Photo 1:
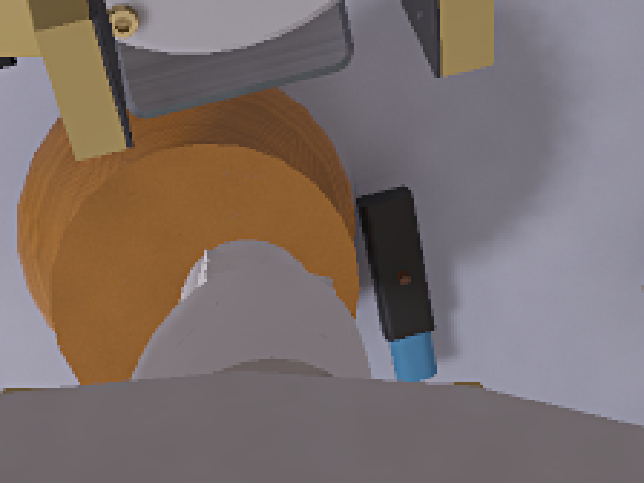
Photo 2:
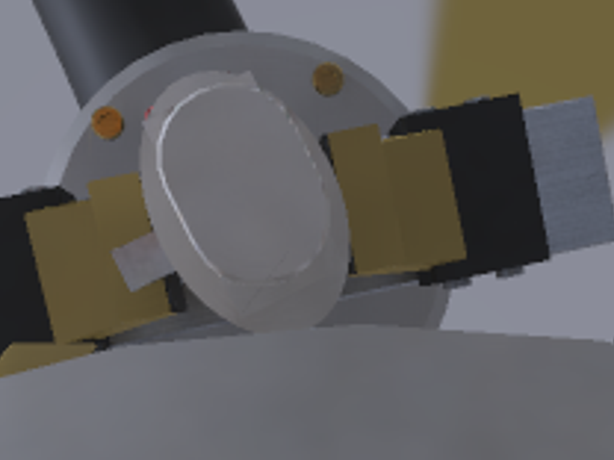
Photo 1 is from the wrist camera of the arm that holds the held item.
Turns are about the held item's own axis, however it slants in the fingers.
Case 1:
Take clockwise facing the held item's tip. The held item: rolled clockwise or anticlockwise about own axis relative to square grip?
Anticlockwise
